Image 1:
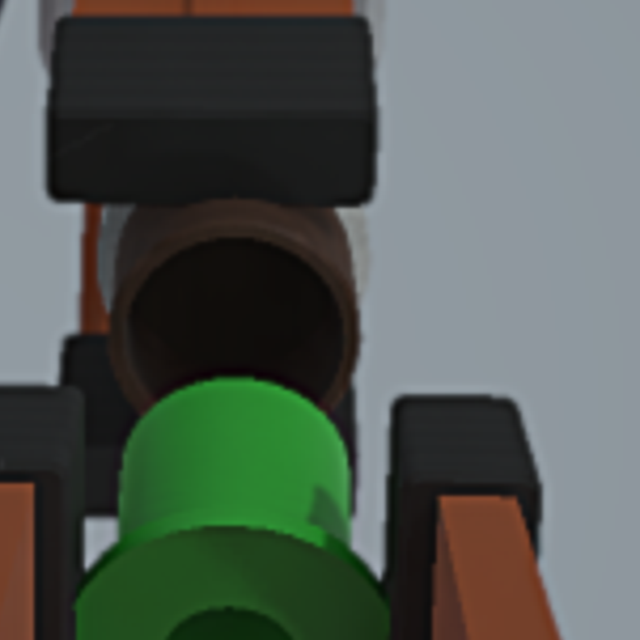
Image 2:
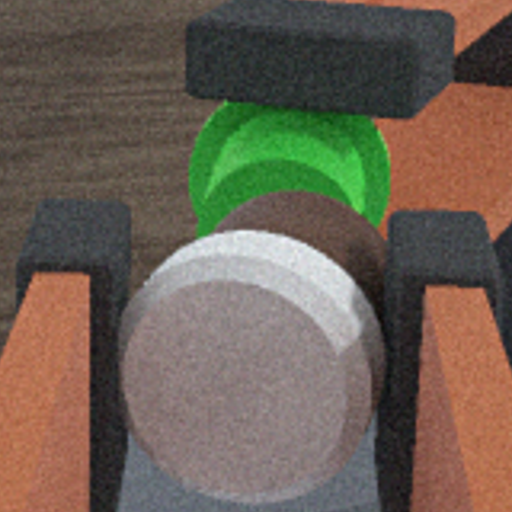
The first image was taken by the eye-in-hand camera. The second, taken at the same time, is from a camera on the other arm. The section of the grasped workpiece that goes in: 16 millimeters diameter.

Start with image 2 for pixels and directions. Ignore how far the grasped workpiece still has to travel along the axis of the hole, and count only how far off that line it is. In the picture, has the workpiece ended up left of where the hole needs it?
Yes

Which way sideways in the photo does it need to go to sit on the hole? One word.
right

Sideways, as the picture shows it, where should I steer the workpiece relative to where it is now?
Further right

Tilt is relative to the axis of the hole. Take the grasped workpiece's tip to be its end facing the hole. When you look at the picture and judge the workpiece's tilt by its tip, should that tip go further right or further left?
The tip should go further left.

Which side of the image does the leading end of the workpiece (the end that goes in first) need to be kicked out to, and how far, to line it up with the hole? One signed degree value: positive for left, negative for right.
10°
